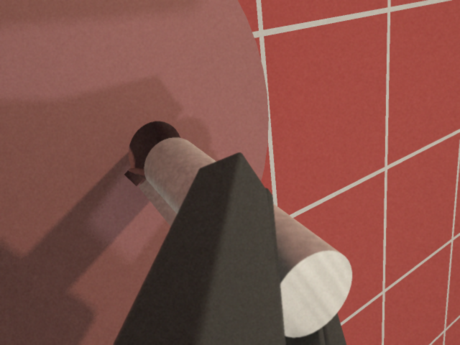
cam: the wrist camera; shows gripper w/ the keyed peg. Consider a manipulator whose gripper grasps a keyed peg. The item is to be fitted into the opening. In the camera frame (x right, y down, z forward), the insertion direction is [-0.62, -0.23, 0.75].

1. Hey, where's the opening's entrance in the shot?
(156,151)
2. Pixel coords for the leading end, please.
(172,165)
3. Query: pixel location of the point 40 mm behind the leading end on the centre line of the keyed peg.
(296,279)
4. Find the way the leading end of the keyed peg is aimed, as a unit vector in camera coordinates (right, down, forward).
[-0.48, -0.35, 0.81]
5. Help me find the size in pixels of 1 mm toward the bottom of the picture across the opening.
5.0
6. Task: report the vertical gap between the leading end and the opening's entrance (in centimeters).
0.65 cm
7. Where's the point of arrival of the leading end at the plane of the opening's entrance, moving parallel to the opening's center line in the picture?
(156,158)
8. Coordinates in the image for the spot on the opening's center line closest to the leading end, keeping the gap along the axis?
(173,157)
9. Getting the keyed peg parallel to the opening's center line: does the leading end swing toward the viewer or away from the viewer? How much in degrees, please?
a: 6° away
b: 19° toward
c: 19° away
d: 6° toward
d
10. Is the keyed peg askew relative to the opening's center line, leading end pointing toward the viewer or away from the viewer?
away
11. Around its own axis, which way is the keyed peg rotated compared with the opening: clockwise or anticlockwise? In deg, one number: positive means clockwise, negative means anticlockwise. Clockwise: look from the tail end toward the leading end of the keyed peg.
3
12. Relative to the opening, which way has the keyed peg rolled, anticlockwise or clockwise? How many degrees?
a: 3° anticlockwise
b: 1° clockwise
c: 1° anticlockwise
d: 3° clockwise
d
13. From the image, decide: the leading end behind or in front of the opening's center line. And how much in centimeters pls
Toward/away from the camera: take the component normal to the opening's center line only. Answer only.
behind, 0.06 cm
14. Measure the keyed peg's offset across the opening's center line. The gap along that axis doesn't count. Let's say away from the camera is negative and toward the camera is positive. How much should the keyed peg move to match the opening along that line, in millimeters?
+0.6 mm
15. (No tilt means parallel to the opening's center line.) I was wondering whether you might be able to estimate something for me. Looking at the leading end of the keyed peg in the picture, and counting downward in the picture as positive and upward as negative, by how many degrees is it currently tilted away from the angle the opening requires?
-9°
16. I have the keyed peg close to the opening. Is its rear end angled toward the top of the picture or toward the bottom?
Bottom
